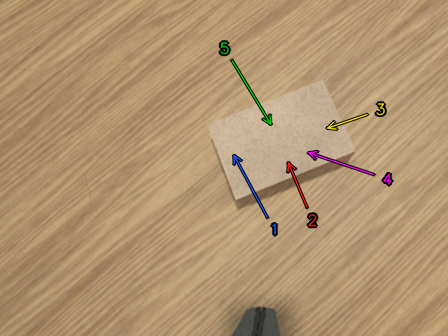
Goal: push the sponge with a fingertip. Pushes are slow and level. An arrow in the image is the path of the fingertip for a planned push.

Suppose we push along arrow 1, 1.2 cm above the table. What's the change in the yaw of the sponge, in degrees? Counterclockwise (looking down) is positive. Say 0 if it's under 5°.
-30
